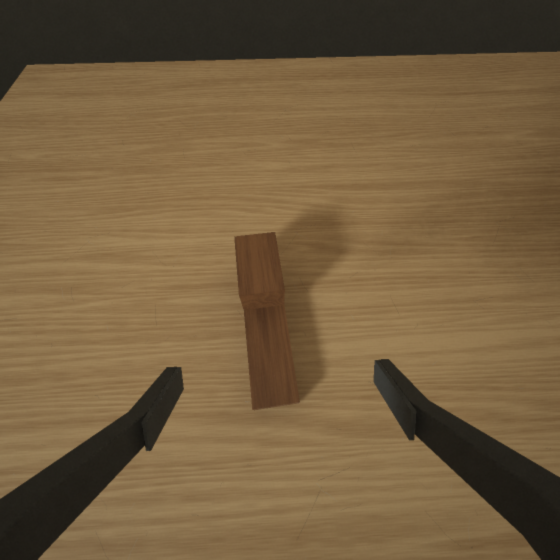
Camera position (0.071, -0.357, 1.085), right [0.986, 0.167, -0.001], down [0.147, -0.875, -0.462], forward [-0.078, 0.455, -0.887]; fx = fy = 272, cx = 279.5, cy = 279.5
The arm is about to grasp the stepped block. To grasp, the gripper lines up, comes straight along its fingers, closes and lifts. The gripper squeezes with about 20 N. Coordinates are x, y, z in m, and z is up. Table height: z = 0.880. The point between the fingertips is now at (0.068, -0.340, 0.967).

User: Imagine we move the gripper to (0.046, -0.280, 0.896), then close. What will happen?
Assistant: It's held firmly, and lifts cleanly.

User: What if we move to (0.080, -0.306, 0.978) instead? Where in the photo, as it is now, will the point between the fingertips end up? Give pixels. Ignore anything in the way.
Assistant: (321, 294)

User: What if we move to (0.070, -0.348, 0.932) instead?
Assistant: (281, 402)

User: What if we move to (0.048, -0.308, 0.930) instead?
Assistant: (255, 323)

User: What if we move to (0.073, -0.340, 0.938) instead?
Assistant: (290, 385)

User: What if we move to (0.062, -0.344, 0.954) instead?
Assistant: (265, 386)

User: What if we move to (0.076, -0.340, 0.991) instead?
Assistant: (304, 367)

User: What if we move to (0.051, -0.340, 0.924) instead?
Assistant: (249, 380)

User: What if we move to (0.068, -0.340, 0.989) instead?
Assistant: (278, 364)
